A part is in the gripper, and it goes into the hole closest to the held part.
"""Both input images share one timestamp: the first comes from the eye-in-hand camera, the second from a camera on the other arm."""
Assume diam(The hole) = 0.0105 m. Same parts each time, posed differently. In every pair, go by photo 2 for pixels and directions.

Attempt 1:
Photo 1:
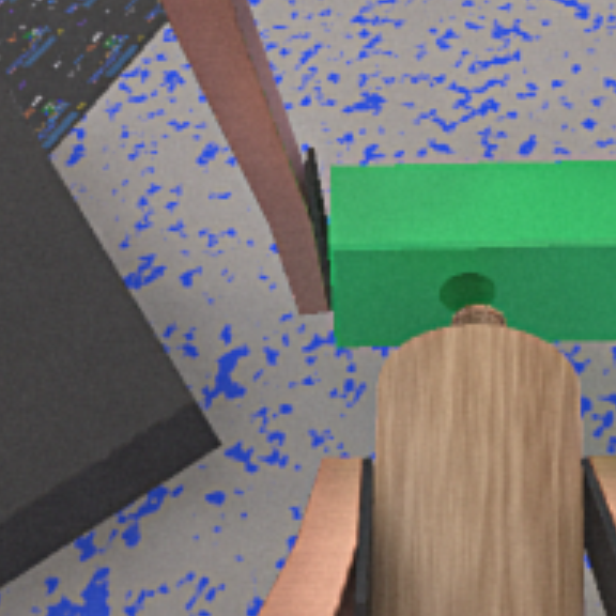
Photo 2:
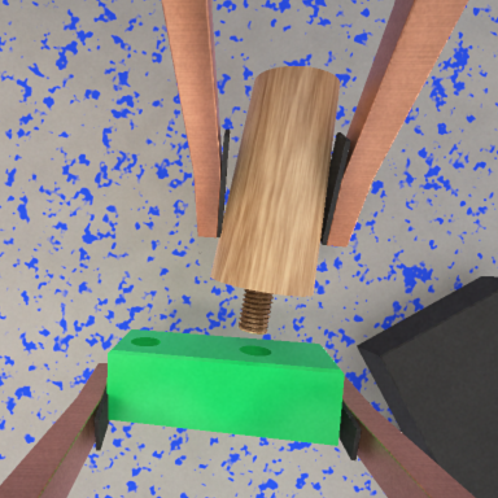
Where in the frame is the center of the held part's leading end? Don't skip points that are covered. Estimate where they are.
[252, 330]
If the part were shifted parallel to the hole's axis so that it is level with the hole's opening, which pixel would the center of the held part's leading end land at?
[251, 349]
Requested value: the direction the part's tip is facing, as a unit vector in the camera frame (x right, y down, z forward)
[-0.15, 0.98, 0.12]
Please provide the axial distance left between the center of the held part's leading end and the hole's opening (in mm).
6.8 mm

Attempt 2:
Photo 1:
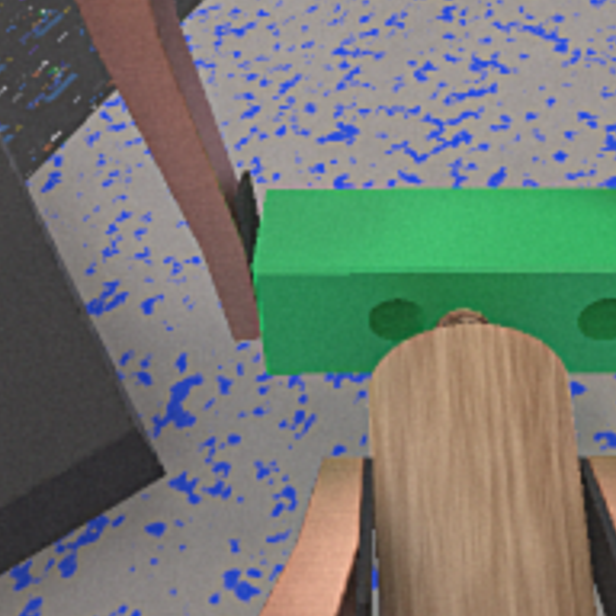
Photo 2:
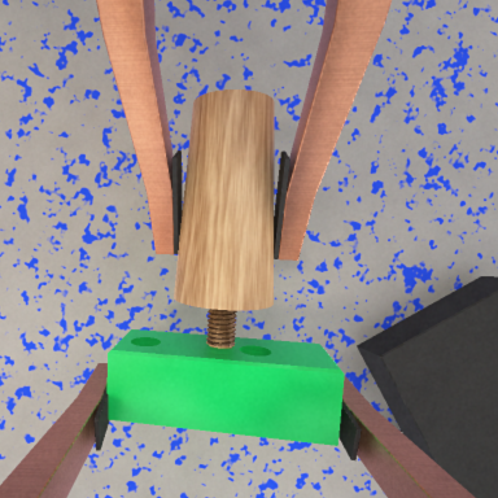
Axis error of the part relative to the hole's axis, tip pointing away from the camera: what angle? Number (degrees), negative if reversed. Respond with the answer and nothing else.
0
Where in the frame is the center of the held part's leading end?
[220, 344]
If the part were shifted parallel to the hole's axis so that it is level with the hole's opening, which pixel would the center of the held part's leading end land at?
[220, 346]
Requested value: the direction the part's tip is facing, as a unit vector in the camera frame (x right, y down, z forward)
[-0.04, 0.99, 0.11]
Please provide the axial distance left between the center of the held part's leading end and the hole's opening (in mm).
0.8 mm

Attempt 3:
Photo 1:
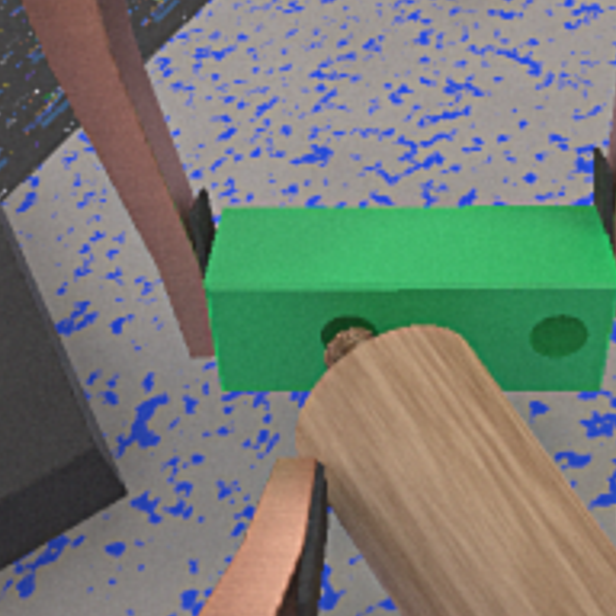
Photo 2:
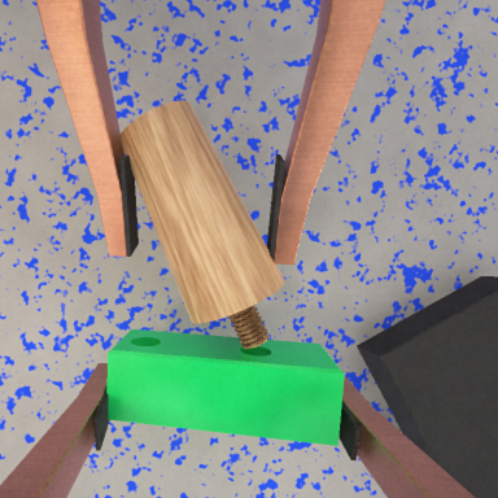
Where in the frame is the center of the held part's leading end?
[256, 342]
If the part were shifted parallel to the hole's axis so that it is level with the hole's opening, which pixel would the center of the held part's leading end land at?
[255, 350]
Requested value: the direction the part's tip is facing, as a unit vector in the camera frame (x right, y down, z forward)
[0.42, 0.90, 0.06]
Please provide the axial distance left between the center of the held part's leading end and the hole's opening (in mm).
2.9 mm

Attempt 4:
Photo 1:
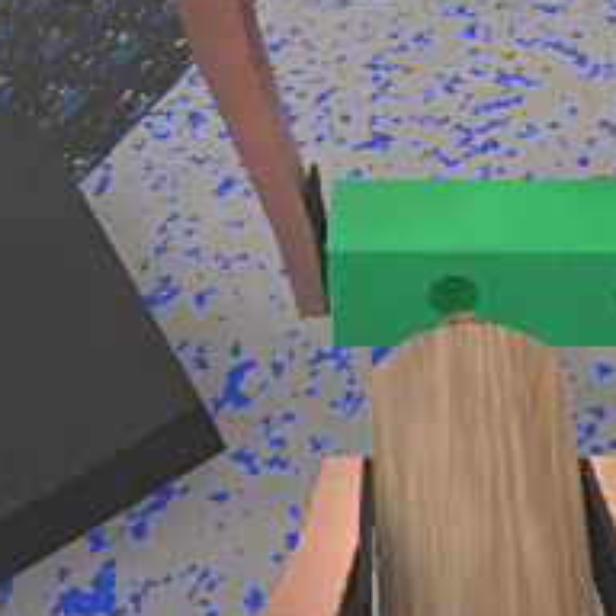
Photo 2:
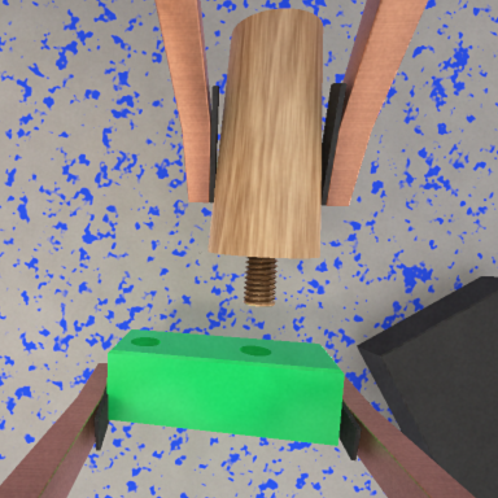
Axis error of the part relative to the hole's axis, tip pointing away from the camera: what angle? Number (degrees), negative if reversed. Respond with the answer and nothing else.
0
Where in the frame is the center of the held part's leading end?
[258, 303]
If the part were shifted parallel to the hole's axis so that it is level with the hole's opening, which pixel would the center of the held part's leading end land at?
[255, 357]
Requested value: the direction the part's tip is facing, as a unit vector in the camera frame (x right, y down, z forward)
[-0.04, 0.99, 0.11]
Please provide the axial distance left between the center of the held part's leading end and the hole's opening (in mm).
17.2 mm

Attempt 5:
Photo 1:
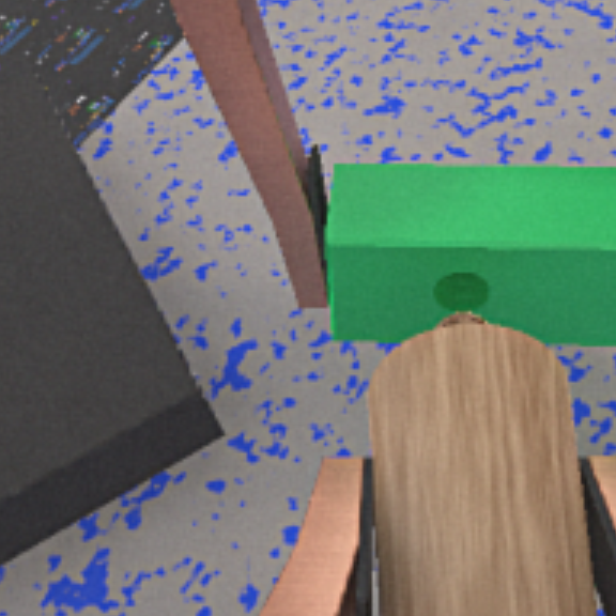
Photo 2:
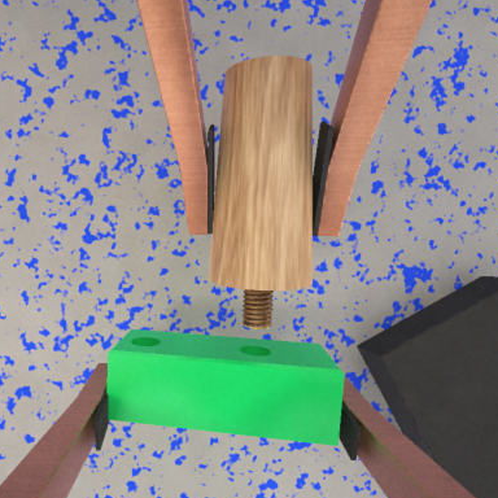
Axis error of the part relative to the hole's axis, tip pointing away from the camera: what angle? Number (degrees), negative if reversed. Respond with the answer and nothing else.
4
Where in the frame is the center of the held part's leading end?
[256, 325]
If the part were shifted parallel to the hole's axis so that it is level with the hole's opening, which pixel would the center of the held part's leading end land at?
[255, 349]
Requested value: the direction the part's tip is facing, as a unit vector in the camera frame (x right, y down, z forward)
[0.00, 0.99, 0.17]
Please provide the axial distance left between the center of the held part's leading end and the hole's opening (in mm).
8.4 mm
